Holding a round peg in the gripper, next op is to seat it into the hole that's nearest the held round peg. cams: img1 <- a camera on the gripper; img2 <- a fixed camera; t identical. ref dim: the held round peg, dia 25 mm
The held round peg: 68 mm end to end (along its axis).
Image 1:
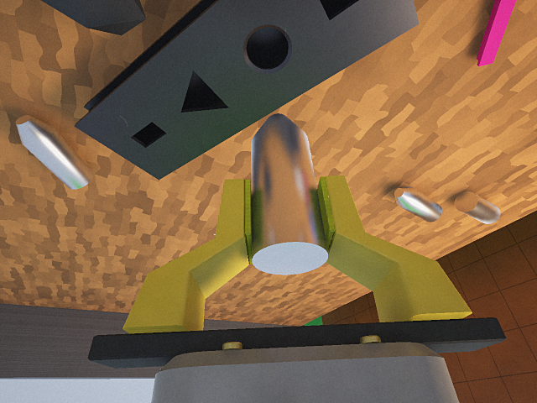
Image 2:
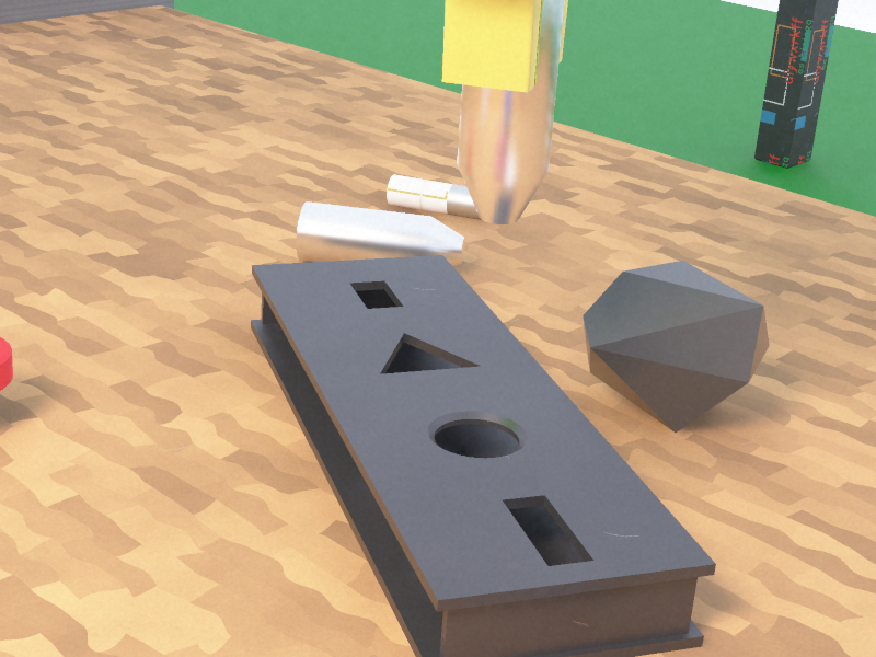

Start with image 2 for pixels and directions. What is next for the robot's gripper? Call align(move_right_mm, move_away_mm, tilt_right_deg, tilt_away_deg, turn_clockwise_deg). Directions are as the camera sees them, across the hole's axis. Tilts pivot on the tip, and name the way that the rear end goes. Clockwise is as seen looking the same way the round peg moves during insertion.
align(-0.7, 1.2, 0, -1, 0)
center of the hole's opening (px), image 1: x=267, y=50
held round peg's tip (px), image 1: x=277, y=123
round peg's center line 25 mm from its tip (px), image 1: x=281, y=163
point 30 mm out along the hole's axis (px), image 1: x=270, y=79
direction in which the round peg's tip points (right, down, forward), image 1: [-0.04, -0.81, 0.58]
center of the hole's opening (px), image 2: x=477, y=433
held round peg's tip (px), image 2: x=498, y=218
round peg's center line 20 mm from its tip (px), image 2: x=504, y=147
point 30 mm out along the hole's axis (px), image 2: x=485, y=340
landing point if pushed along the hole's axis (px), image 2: x=479, y=435
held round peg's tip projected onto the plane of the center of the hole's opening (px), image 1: x=269, y=49
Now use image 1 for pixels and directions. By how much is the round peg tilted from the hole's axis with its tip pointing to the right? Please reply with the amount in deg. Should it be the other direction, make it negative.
1
